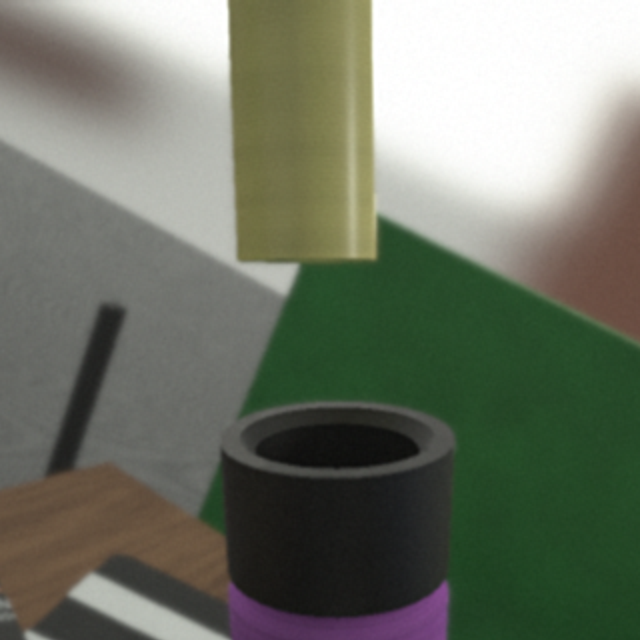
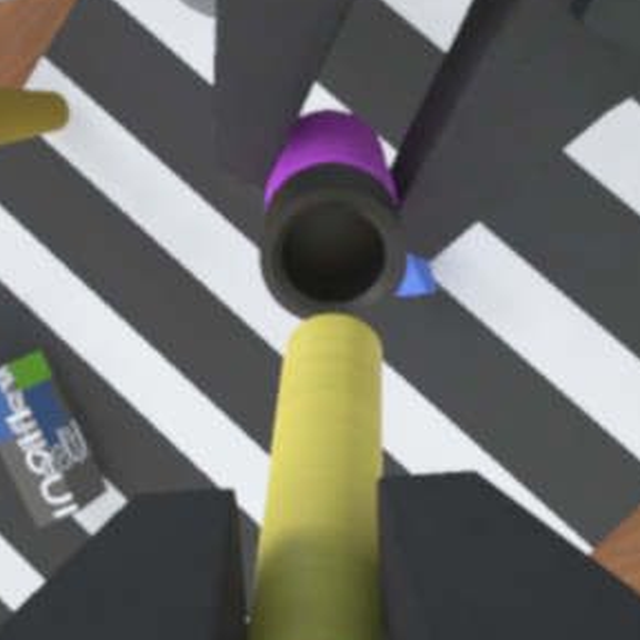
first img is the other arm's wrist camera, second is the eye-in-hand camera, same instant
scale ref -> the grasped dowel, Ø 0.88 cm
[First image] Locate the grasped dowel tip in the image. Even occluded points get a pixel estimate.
(306, 260)
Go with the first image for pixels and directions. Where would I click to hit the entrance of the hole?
(337, 434)
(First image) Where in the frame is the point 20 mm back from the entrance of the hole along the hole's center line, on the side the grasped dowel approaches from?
(334, 84)
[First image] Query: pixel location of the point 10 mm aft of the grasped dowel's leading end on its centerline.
(302, 91)
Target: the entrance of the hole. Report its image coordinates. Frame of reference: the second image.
(333, 260)
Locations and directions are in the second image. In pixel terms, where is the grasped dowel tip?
(333, 353)
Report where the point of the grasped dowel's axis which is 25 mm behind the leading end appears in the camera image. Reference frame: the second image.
(319, 574)
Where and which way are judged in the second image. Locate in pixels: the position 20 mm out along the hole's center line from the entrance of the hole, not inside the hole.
(339, 358)
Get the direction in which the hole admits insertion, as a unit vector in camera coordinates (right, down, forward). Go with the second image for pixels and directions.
[-0.02, -0.40, 0.91]
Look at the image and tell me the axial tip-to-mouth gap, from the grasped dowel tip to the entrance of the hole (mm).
10.1 mm
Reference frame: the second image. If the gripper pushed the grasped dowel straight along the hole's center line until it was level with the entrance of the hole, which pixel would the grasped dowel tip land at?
(331, 305)
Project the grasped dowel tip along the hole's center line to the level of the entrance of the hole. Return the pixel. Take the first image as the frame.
(309, 413)
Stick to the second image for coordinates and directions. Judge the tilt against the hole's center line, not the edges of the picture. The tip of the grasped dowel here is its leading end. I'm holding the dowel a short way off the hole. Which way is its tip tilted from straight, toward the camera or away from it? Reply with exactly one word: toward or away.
toward
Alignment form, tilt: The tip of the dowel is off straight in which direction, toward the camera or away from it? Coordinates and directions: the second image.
The tip is off straight by 9° toward the camera.
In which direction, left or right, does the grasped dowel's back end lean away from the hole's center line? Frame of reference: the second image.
left
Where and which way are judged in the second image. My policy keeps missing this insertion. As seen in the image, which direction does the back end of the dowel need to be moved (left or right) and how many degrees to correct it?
Right, 4 degrees
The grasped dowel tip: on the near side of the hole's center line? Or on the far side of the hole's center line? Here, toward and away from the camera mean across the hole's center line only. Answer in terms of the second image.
far side
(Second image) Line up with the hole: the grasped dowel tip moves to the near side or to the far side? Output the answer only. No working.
near side
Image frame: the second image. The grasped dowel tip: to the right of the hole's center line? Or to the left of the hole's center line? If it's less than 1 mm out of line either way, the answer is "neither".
neither
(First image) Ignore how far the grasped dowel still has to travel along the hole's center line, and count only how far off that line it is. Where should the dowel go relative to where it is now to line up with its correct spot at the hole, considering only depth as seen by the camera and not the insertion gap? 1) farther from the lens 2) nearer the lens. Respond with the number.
2
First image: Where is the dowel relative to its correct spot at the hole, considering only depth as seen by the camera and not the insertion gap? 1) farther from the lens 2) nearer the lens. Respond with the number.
1
